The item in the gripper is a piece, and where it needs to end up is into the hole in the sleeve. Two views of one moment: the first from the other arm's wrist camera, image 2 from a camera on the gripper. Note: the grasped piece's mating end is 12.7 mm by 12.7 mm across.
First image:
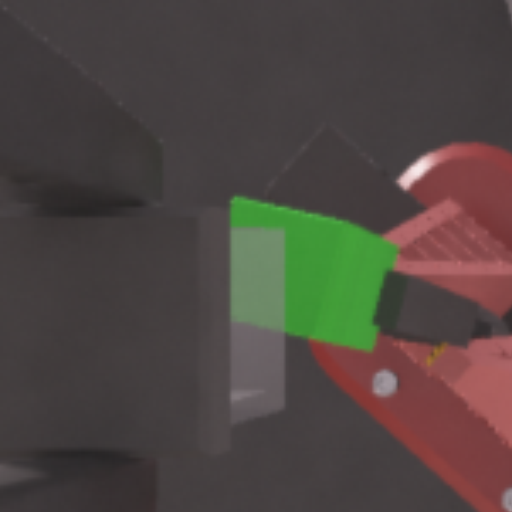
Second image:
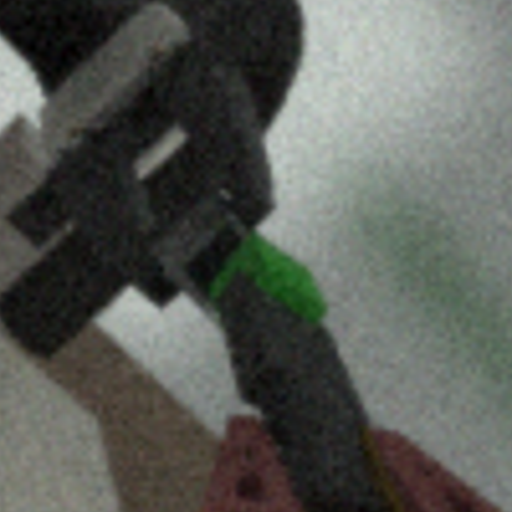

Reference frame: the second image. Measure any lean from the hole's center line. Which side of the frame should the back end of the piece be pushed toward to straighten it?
Right

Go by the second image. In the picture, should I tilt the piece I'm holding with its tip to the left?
Yes

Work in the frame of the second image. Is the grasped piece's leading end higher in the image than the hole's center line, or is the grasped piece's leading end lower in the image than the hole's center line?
Higher

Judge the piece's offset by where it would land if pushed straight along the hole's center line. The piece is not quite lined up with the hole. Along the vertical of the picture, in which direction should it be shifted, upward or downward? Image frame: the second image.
Downward

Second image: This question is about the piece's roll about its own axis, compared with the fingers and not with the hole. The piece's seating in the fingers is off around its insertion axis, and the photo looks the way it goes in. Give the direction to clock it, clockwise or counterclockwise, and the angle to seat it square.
counterclockwise, 27.9°

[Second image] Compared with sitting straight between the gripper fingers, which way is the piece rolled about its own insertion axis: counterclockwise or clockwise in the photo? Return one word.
clockwise

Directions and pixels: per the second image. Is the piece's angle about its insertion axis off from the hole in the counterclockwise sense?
Yes.

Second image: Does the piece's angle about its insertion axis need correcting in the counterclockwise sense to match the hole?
No.

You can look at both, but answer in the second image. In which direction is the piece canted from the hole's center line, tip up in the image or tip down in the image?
Up

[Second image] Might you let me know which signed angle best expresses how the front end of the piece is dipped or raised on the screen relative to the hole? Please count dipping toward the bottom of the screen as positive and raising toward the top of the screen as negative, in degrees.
-3.7°

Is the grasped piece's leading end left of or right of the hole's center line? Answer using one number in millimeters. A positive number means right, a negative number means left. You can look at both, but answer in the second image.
2.1

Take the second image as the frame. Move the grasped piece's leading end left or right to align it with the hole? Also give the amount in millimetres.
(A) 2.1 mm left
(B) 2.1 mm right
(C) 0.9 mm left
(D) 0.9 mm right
A

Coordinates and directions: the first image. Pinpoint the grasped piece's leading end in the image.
(273, 267)

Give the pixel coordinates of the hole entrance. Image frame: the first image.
(194, 318)

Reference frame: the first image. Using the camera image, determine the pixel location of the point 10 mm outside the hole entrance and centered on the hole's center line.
(231, 314)

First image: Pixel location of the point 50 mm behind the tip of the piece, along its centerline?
(402, 309)

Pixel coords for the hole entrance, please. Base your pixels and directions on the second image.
(225, 272)

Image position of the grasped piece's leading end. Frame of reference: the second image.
(259, 276)

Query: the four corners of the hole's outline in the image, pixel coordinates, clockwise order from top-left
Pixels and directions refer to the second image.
(176, 272), (229, 223), (274, 272), (222, 319)

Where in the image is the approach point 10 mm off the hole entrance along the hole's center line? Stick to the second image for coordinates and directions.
(237, 288)

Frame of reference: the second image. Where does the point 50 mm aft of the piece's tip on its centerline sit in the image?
(303, 404)

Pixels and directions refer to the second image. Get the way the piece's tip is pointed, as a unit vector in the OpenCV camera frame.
[0.00, -0.38, 0.92]

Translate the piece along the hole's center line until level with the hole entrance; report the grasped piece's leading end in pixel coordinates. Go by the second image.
(237, 249)

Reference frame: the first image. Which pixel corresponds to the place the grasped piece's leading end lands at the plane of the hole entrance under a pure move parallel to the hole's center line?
(214, 270)
